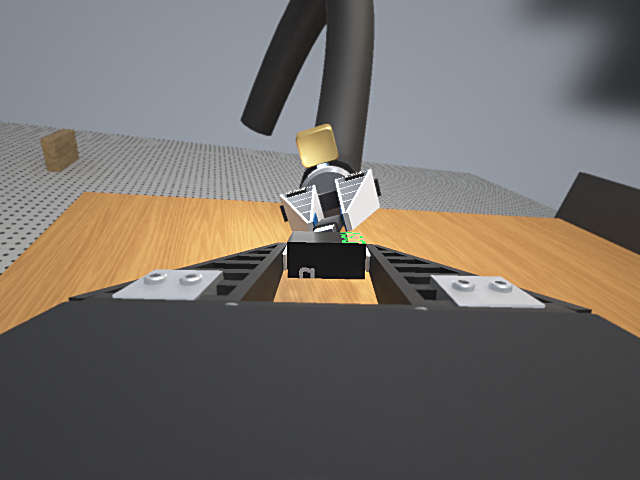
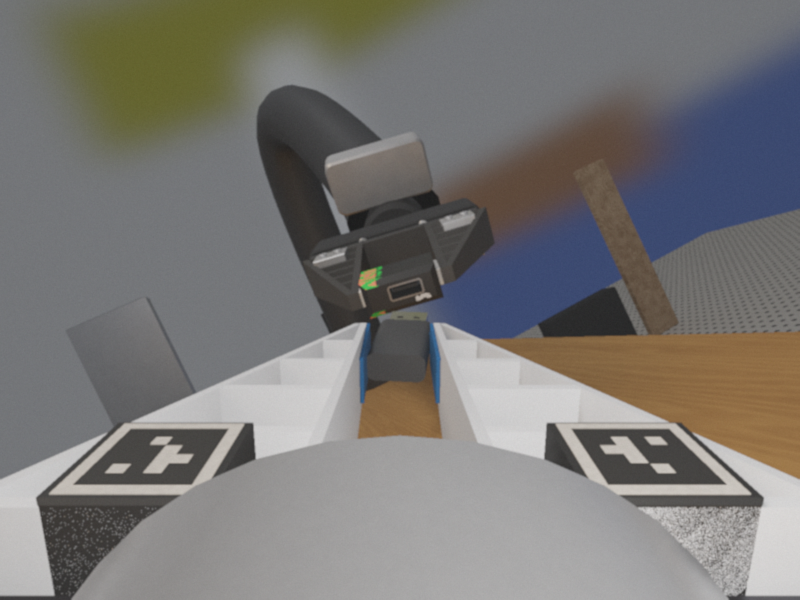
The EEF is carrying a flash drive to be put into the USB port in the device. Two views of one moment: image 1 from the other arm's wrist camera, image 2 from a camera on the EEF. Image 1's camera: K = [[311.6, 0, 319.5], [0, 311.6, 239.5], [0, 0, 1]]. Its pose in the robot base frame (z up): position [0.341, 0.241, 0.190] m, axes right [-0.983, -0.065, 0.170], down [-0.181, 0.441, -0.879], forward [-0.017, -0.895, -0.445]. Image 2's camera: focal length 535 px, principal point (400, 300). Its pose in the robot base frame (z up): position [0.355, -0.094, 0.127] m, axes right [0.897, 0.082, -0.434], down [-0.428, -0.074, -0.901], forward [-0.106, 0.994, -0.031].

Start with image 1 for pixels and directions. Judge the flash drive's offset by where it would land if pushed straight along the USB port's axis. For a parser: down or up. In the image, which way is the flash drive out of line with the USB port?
down
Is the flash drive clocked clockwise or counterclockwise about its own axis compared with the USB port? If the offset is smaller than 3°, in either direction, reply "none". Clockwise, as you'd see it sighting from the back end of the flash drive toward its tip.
Clockwise
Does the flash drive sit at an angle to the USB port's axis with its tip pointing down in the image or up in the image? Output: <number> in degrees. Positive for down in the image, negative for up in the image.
0
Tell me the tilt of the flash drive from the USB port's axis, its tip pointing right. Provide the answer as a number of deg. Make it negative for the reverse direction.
-8
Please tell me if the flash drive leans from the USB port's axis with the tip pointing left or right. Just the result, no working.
Left
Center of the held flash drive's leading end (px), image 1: (323, 234)
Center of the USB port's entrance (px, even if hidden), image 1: (322, 245)
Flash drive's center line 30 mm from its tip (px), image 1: (330, 224)
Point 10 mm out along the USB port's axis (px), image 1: (322, 240)
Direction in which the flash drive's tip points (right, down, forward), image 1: [-0.17, 0.23, -0.96]
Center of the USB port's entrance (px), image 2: (405, 289)
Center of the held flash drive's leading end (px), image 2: (410, 317)
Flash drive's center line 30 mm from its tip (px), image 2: (399, 354)
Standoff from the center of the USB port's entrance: 0.0308 m
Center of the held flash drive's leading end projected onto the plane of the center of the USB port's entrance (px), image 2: (407, 293)
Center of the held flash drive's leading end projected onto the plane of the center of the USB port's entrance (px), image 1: (322, 248)
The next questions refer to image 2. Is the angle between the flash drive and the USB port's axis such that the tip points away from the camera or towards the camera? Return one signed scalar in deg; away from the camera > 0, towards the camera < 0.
-1
